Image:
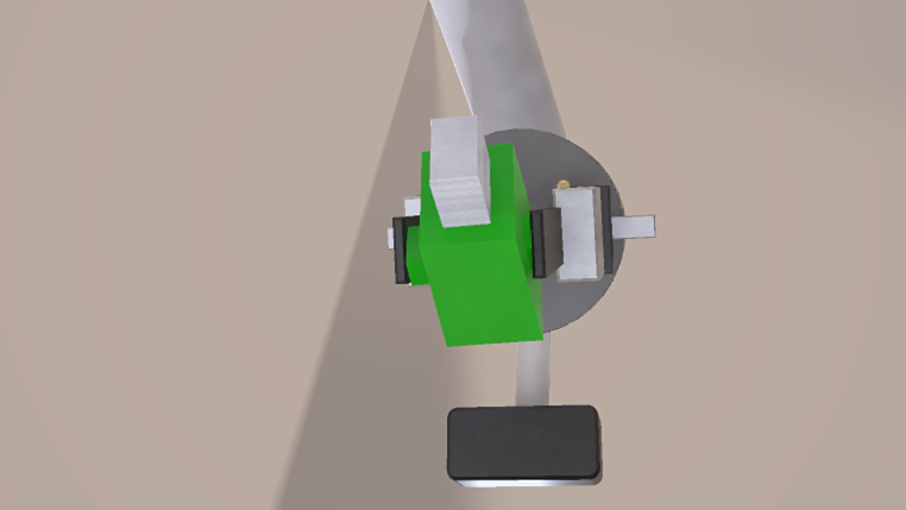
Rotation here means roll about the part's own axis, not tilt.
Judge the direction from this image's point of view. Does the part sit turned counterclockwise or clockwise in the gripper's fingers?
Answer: counterclockwise
